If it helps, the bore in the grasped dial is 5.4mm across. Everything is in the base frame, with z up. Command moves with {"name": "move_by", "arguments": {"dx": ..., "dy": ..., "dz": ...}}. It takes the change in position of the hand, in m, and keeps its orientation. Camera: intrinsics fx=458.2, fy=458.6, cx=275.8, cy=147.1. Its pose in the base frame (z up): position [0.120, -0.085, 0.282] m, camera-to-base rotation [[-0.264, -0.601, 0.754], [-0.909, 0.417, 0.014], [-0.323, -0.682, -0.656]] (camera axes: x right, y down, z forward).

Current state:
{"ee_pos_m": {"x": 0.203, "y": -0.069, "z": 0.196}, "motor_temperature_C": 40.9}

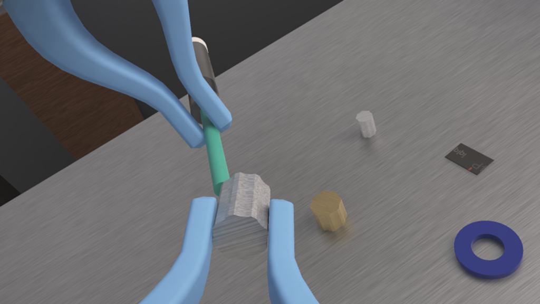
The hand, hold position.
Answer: {"name": "move_by", "arguments": {"dx": 0.000, "dy": 0.000, "dz": 0.000}}
